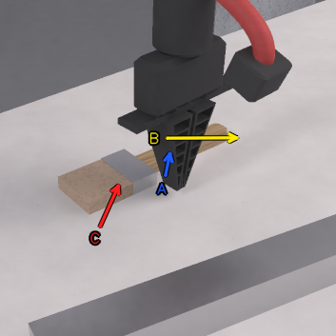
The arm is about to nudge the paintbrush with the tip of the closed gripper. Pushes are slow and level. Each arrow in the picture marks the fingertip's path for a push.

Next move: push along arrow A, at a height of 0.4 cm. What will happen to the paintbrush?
It slides, and turns counterclockwise by about 15° (seen from above).
